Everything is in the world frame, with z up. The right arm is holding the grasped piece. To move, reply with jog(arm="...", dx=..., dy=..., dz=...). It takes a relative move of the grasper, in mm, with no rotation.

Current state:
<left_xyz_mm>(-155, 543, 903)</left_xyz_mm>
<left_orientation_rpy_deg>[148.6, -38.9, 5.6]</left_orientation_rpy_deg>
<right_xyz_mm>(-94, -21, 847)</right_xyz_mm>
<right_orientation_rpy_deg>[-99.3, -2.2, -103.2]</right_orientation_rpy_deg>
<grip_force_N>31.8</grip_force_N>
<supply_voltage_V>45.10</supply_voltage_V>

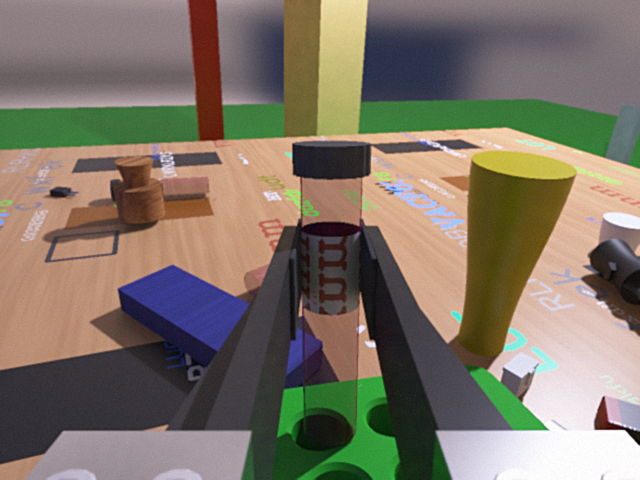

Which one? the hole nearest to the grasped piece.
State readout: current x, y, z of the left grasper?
(-155, 543, 903)
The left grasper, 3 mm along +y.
jog(arm="left", dx=0, dy=3, dz=0)
